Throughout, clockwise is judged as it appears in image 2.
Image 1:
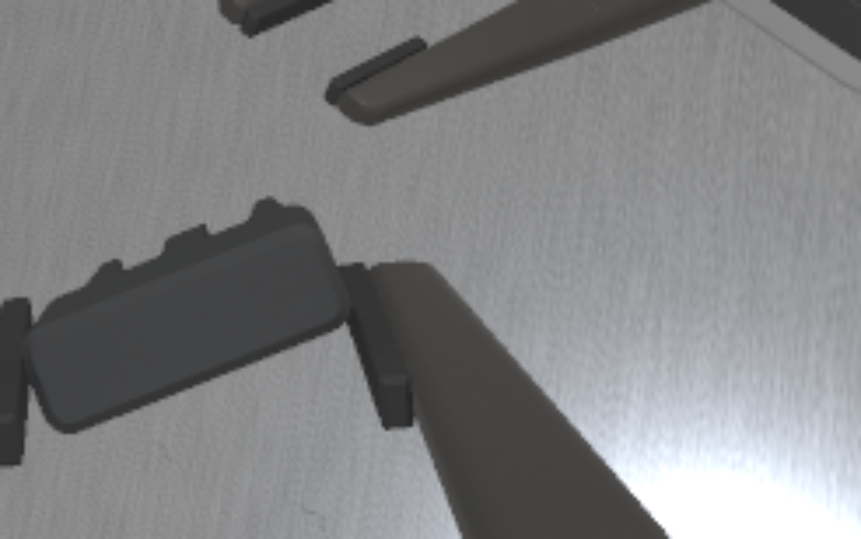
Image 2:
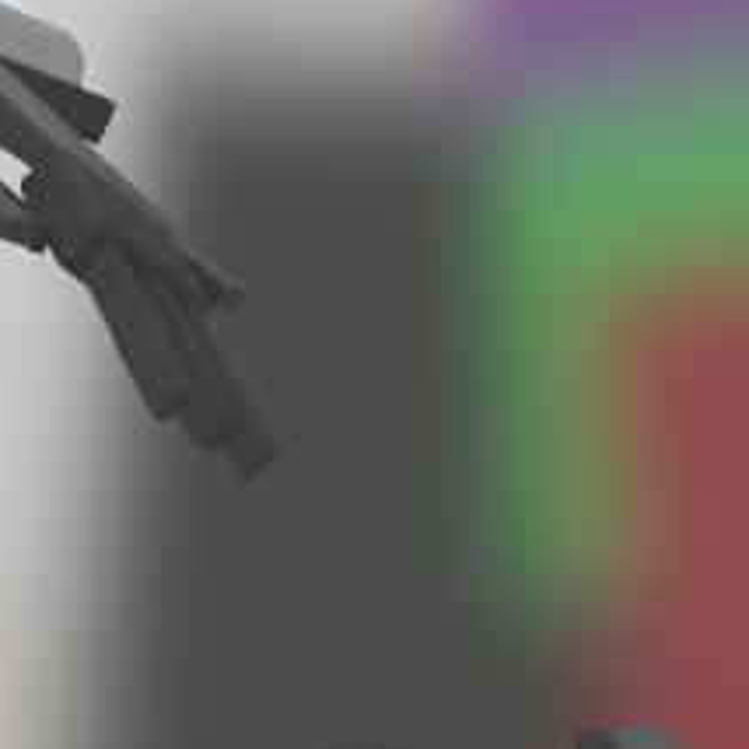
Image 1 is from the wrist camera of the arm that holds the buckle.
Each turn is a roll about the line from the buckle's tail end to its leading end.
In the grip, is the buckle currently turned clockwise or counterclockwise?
Clockwise
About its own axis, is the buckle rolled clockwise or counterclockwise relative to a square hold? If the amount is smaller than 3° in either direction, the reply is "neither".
Clockwise
